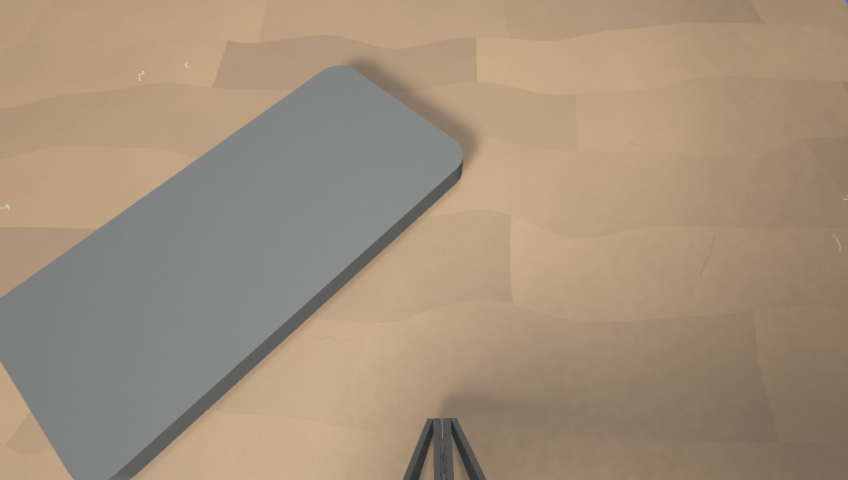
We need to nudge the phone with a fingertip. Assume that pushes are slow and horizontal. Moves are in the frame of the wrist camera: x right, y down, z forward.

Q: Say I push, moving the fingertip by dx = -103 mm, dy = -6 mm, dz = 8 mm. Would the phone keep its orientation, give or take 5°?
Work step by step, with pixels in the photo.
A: The push goes from (442, 425) to (93, 393).
In the photo, it goes mostly left.
The center of mass is at (246, 236).
The push's line passes below the center of mass.
Pushing left, below the center of mass, turns it clockwise.
Answer: No.
